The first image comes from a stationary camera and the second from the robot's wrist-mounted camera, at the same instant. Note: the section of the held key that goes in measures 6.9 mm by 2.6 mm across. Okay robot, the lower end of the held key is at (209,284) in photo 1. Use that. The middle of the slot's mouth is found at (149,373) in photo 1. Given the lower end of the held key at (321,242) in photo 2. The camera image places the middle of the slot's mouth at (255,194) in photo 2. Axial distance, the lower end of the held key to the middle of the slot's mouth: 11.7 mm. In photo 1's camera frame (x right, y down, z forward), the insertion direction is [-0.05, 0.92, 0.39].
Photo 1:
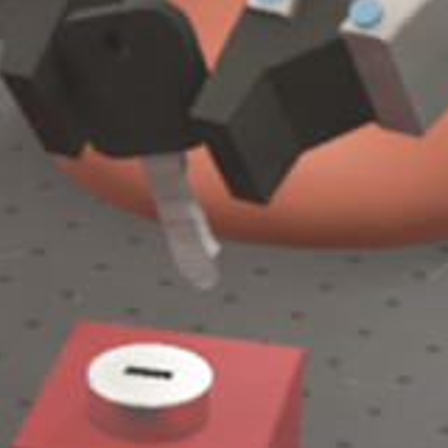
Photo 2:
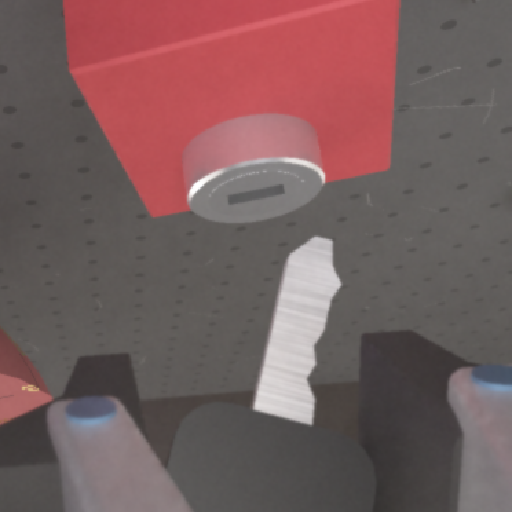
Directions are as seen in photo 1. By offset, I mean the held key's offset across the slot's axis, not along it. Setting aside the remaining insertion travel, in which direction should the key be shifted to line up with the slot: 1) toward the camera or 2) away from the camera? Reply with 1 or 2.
1

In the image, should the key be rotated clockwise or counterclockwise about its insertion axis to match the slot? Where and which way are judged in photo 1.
counterclockwise

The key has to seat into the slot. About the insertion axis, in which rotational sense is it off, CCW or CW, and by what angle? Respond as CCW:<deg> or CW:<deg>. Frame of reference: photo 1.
CW:16.0

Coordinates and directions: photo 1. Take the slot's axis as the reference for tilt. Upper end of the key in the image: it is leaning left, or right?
left

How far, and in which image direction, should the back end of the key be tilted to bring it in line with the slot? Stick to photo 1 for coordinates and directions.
20.5° to the right

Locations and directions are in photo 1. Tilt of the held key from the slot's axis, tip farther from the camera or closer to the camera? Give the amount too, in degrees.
Closer, 4.7°

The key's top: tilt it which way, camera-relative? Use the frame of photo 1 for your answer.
Toward the camera.
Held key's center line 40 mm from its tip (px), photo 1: (122,38)
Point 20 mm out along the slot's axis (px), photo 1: (153,250)
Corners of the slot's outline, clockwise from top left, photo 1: (126,365), (176,371), (171,381), (121,374)
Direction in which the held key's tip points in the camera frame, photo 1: [0.31, 0.90, 0.30]
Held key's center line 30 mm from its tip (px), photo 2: (266,487)
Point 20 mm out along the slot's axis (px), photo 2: (278,335)
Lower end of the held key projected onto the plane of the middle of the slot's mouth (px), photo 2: (305,156)
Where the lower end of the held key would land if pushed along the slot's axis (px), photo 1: (206,354)
